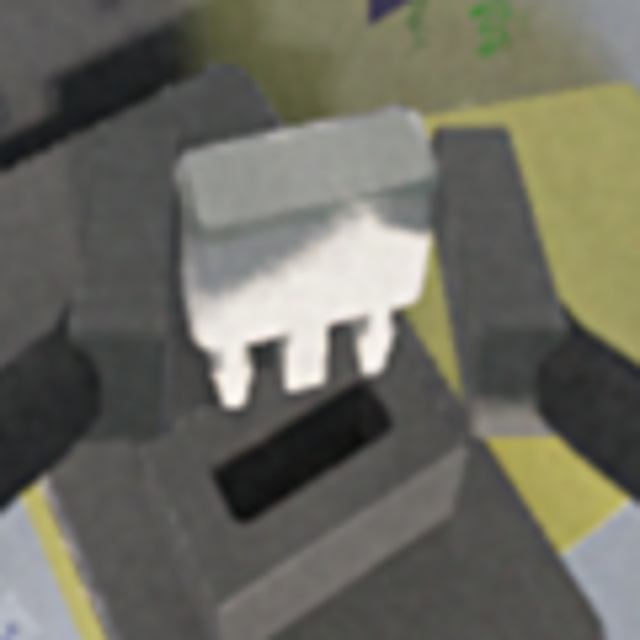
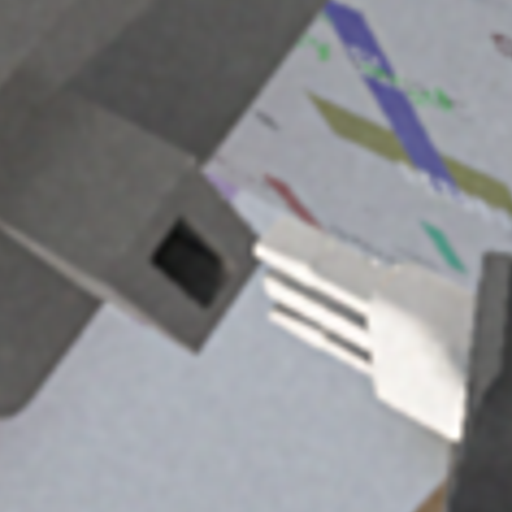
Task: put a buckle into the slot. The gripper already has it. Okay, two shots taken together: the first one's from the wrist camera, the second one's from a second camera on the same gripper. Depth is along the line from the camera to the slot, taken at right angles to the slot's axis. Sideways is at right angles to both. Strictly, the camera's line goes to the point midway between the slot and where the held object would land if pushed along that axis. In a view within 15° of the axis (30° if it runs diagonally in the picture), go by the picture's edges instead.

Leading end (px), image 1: (297, 359)
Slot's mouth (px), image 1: (302, 446)
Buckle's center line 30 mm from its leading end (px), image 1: (305, 221)
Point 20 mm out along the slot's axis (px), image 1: (305, 374)
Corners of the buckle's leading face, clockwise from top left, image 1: (214, 350), (364, 314), (380, 369), (226, 407)
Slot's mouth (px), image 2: (195, 264)
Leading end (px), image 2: (277, 267)
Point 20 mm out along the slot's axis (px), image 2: (318, 335)
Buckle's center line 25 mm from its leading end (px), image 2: (440, 356)
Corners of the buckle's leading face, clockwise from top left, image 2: (284, 213), (298, 286), (271, 318), (254, 245)
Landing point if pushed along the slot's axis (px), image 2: (225, 237)
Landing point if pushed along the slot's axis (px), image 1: (296, 391)
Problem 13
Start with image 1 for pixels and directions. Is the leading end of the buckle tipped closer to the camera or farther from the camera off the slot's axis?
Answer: Closer
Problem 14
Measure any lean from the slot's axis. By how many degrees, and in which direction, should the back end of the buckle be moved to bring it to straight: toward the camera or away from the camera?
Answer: 1.7°, toward the camera
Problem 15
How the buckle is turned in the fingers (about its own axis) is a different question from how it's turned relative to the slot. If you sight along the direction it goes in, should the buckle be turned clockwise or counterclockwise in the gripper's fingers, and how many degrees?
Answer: Clockwise, 13.0 degrees
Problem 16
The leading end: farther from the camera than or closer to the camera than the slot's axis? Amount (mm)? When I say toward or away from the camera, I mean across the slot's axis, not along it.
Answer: Farther, 5.5 mm
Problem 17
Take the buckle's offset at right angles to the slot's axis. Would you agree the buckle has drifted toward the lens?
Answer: No
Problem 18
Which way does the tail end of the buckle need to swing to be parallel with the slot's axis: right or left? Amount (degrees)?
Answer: Left, 0.7 degrees
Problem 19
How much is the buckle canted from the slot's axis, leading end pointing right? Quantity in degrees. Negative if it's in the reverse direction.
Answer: -0.7
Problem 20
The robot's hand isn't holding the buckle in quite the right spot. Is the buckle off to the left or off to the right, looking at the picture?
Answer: It's off to the left.
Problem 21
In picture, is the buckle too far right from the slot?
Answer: No
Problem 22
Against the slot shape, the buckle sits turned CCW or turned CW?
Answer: CW
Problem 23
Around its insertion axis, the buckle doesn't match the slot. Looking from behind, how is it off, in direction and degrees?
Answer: Clockwise by 16.5°
